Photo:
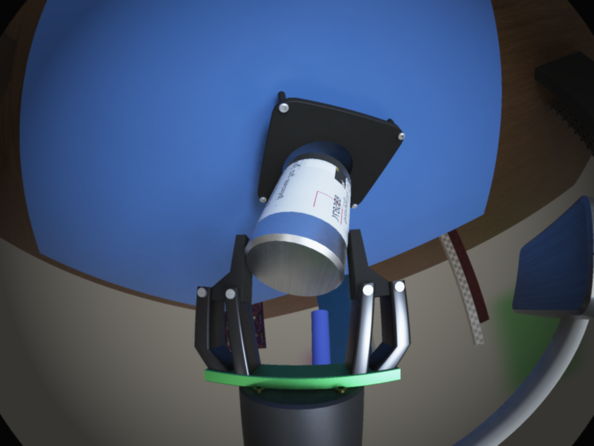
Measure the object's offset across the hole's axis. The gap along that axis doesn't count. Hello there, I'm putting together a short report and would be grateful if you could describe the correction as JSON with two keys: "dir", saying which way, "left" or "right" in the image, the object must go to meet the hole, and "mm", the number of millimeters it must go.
{"dir": "right", "mm": 3.5}
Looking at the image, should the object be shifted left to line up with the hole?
No
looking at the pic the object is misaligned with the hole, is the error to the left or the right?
to the left
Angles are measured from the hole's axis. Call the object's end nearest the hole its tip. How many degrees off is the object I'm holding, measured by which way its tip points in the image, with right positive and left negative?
15°
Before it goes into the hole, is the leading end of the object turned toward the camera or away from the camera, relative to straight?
away
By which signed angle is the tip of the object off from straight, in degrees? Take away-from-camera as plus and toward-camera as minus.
+17°
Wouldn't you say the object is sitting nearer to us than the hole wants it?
Yes
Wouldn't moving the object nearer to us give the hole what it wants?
No
